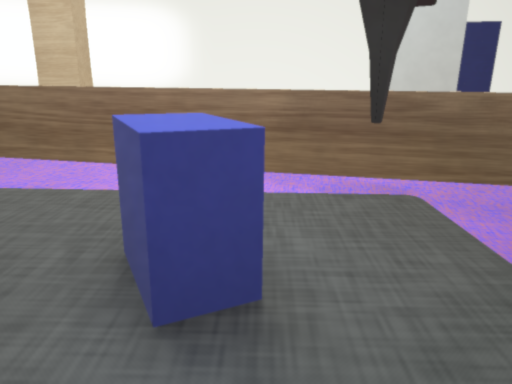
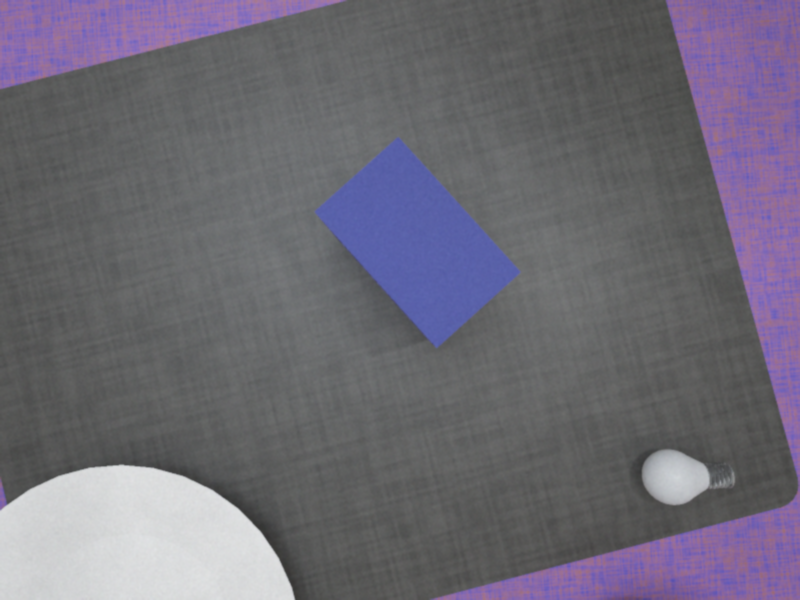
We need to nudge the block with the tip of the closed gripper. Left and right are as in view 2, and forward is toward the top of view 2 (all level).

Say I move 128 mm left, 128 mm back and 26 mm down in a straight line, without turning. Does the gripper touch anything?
Yes.
